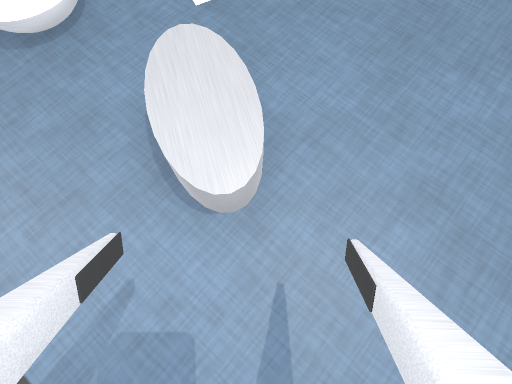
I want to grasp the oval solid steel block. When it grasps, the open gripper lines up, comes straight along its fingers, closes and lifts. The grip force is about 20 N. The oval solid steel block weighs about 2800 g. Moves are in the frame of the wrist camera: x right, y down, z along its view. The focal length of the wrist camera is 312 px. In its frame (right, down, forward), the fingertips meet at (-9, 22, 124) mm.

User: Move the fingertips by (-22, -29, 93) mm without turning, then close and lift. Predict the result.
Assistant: It slips out of the fingers as they lift.

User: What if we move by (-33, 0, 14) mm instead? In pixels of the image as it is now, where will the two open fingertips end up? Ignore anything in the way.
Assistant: (61, 238) and (262, 243)

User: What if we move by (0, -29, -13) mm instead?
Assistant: (107, 168) and (356, 174)
